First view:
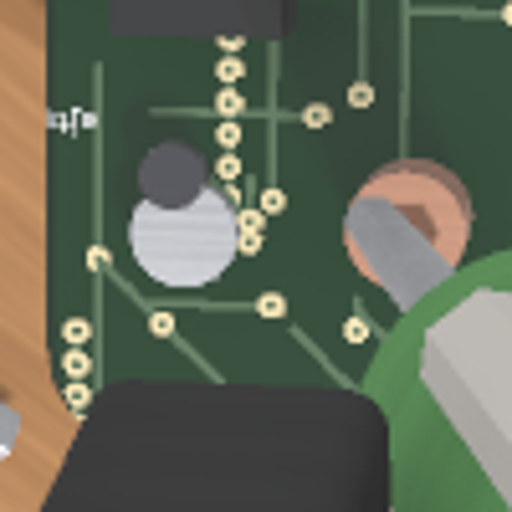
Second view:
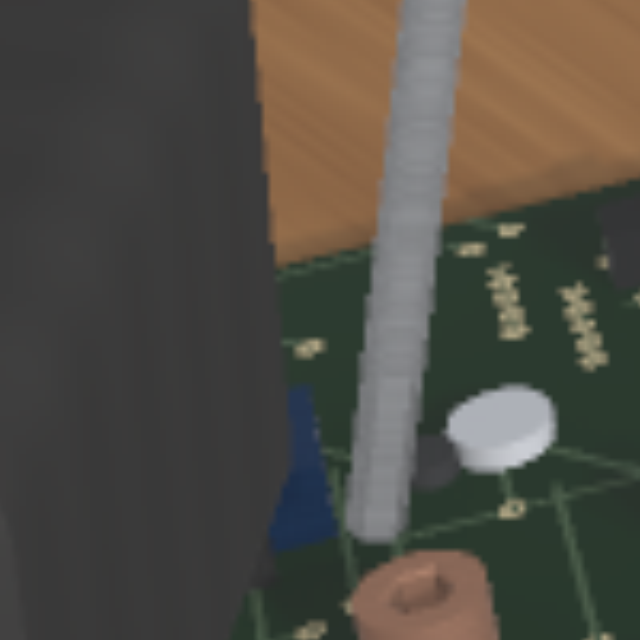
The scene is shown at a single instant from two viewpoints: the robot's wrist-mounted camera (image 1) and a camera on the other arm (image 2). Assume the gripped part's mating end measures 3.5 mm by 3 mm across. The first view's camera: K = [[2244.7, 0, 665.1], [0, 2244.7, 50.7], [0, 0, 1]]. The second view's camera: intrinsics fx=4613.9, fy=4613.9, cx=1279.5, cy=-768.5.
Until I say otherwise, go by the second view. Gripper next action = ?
Tilt the gripped part's back end 15.7° left, pivoting on its tip. Move the gripped part 1.8 mm right and 1.5 mm to the near side. Then push it straight in.
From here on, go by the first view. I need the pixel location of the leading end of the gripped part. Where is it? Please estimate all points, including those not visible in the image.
(370, 219)
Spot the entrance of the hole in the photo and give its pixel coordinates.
(405, 232)
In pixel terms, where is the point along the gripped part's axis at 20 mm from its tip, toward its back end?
(426, 288)
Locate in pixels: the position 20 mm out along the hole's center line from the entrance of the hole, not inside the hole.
(364, 307)
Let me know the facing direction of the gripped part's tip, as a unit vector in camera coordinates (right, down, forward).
[-0.27, -0.11, 0.96]
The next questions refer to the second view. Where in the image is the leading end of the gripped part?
(374, 529)
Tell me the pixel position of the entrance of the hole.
(419, 589)
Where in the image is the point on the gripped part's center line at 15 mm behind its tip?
(401, 292)
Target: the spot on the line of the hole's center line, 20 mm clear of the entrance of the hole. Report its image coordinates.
(358, 290)
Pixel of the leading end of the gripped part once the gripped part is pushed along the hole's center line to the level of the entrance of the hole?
(385, 583)
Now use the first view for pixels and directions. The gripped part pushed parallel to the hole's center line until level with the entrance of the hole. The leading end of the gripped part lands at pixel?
(378, 208)
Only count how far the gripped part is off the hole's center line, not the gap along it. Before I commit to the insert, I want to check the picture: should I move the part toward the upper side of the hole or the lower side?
Move it toward the lower side in the picture.
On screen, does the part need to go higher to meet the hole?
No
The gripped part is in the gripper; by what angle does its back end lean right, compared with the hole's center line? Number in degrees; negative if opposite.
15.7
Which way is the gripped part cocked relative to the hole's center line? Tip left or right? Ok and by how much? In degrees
15.7° left
